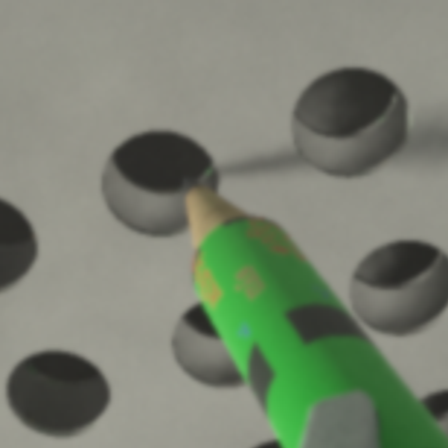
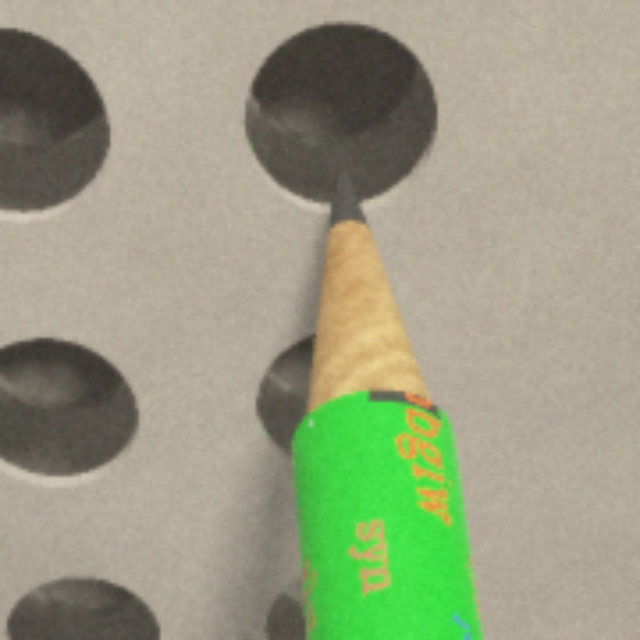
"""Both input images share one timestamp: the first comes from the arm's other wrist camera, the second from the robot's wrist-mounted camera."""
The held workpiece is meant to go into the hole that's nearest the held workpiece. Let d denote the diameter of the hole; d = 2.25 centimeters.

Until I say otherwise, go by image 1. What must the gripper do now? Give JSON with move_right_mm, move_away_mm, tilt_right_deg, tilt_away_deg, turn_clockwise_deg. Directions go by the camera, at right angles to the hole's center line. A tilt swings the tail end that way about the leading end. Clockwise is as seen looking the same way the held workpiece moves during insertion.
{"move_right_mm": -5.0, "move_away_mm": 2.2, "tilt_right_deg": -14, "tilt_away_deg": 7, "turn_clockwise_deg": 0}
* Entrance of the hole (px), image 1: (160, 184)
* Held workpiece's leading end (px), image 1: (187, 180)
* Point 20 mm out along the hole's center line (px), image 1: (155, 234)
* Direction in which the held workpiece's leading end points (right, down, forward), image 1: [-0.32, -0.44, 0.84]
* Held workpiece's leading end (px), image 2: (342, 176)
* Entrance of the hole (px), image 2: (341, 122)
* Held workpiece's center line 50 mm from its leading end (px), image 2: (380, 511)
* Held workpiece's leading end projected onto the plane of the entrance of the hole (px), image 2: (341, 168)
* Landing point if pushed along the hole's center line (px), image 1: (187, 175)
